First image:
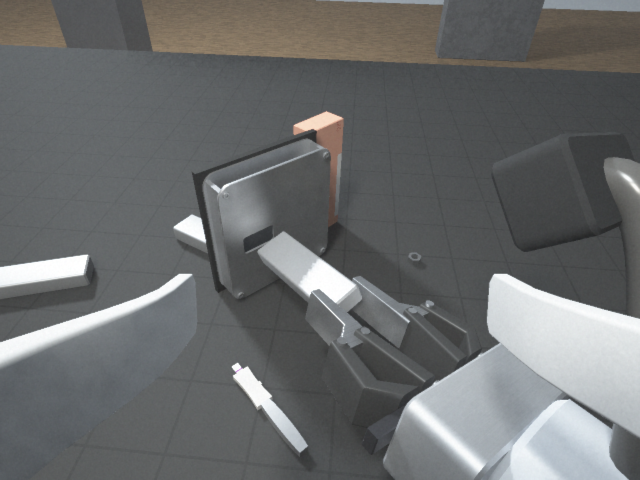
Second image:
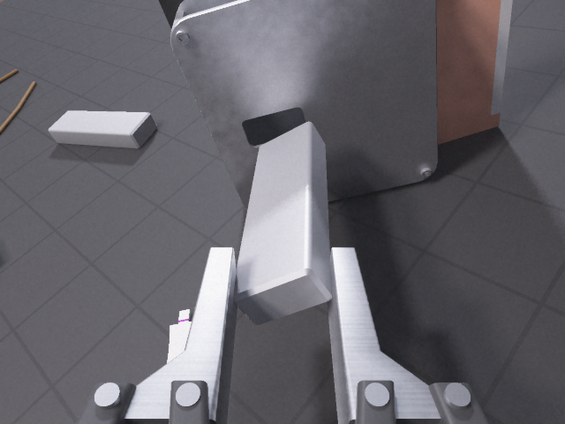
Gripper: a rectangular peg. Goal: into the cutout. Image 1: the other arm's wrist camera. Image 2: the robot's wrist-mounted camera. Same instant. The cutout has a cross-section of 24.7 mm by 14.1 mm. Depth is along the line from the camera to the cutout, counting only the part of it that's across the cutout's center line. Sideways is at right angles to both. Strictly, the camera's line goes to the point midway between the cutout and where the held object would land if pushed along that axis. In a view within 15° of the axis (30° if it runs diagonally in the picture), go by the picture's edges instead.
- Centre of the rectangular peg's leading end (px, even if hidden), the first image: (273, 246)
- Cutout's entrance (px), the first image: (259, 239)
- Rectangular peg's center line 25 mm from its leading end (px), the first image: (293, 262)
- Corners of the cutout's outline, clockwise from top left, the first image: (242, 238), (273, 224), (274, 240), (244, 254)
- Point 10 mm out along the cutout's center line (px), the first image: (267, 246)
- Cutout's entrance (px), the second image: (275, 128)
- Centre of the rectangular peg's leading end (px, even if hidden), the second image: (292, 145)
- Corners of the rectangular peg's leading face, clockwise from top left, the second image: (261, 146), (309, 122), (322, 144), (276, 167)
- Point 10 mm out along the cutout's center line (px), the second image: (276, 143)
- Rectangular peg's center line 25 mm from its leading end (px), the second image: (289, 181)
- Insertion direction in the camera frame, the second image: [-0.06, -0.71, 0.70]
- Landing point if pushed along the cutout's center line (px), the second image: (290, 132)
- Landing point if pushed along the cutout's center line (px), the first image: (266, 240)
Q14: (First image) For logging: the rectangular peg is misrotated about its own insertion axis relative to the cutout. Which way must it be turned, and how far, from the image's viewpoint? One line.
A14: clockwise 17 degrees
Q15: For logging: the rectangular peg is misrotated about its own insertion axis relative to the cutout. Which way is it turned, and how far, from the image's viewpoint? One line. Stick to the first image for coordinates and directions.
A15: counterclockwise 17 degrees
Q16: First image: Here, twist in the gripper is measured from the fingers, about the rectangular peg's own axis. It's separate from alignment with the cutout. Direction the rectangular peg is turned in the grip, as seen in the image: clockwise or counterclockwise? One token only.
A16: counterclockwise
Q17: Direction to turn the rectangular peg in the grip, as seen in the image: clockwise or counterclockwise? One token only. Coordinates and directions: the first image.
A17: clockwise
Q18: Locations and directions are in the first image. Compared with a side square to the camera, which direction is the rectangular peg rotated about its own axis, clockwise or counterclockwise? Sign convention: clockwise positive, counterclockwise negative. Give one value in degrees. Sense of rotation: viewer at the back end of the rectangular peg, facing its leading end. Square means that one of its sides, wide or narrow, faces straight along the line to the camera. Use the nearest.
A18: +17
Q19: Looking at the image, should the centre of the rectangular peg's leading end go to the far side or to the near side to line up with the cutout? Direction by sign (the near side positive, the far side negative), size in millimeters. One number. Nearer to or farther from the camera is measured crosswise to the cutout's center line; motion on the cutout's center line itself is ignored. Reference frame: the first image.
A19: +6.1
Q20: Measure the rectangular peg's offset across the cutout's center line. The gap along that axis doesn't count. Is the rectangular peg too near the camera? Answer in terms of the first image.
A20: No
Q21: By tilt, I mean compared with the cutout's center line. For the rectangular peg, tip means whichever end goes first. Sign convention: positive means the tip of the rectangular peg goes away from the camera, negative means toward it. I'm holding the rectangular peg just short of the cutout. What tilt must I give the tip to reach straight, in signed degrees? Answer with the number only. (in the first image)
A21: -10
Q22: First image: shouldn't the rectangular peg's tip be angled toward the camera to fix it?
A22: yes
